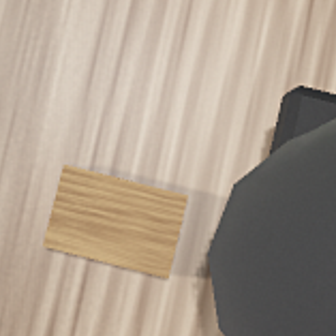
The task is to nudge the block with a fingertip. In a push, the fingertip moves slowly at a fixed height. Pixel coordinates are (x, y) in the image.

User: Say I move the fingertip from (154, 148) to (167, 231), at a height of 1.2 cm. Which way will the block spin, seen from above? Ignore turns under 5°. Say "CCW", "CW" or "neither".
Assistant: CW
